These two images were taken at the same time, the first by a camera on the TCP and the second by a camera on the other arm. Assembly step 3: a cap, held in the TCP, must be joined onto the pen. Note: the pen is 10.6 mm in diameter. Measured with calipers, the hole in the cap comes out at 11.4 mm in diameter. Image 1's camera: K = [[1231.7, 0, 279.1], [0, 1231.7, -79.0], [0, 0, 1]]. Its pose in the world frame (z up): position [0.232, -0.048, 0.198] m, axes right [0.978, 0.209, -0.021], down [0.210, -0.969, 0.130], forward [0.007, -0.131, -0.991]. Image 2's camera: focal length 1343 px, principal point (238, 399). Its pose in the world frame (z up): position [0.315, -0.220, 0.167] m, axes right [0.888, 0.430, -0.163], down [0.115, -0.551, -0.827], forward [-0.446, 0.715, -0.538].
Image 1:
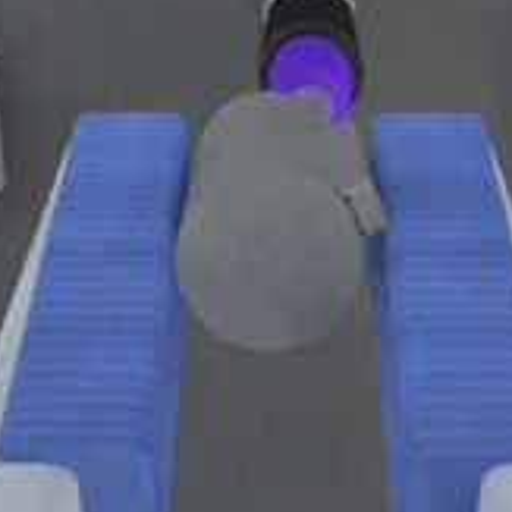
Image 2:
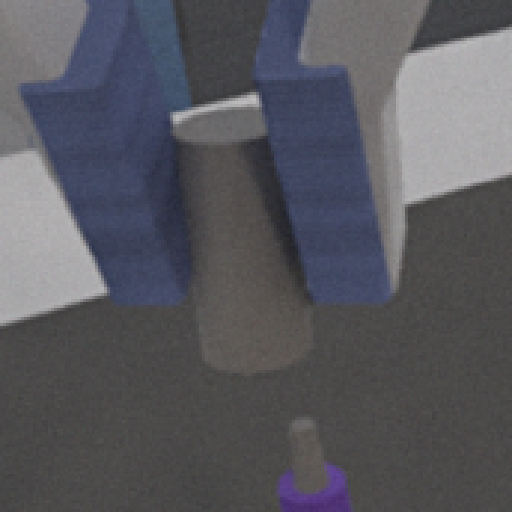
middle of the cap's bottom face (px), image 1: (268, 160)
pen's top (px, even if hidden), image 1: (311, 132)
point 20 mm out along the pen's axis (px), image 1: (312, 195)
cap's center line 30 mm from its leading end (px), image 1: (268, 254)
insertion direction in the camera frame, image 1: [0.02, -0.13, 0.99]
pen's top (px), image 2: (301, 424)
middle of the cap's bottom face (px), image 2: (257, 349)
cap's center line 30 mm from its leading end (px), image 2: (231, 131)
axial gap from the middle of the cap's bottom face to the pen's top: 11.7 mm
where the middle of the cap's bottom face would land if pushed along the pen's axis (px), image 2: (271, 421)
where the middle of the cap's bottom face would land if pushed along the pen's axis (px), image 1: (271, 126)
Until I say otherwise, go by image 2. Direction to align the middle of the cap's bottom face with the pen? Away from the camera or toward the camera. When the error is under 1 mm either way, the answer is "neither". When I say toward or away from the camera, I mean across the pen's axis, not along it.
toward
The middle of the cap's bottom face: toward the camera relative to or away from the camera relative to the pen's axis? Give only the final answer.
away
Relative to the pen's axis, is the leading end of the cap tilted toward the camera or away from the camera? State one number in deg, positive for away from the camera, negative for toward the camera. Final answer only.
-4
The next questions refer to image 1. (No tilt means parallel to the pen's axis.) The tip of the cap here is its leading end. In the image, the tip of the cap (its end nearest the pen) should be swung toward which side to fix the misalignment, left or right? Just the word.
right
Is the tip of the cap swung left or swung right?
It's swung left.
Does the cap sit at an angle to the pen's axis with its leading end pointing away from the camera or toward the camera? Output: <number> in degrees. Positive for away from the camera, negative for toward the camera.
5
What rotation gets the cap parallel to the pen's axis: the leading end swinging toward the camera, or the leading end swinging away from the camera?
toward
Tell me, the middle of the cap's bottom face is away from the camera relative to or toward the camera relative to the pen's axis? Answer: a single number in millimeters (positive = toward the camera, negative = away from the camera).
0.5
